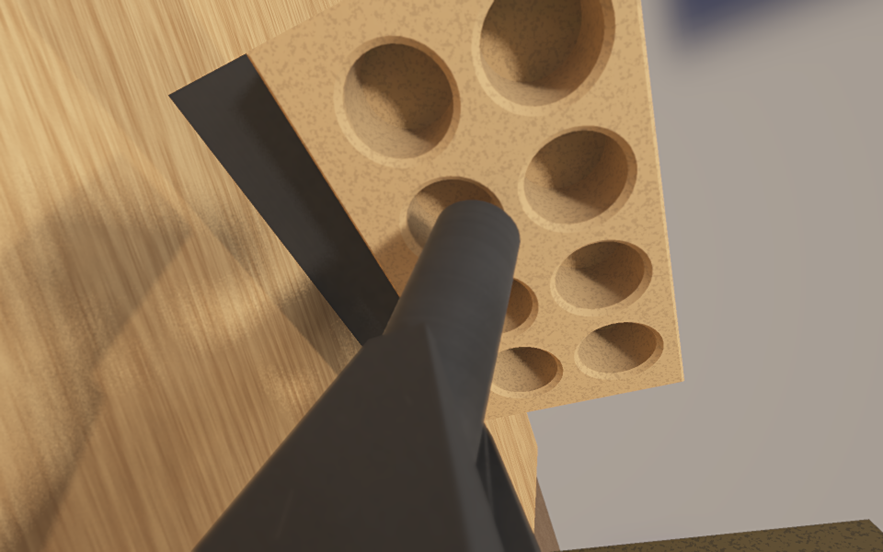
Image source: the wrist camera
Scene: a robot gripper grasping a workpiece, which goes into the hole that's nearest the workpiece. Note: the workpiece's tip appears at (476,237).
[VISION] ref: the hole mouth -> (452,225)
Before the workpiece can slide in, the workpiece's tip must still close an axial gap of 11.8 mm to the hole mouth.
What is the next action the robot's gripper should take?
Swing the workpiece's back end 12.4 degrees right and 4.2 degrees to the near side, pivoting on its leading end. Move the workpiece 7.4 mm left and 3.1 mm to the far side. Then slide it straight in.

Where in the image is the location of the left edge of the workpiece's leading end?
(434,232)

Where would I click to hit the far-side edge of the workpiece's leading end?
(476,270)

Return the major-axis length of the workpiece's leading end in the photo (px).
87 px

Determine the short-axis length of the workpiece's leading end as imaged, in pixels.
69 px

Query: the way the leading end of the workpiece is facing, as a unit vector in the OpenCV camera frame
[0.26, -0.66, 0.71]

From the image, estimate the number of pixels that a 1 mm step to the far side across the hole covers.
2.7

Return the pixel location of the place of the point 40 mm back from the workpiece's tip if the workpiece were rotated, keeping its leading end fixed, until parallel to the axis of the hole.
(480,337)

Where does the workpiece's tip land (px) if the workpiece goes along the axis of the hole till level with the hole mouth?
(475,217)
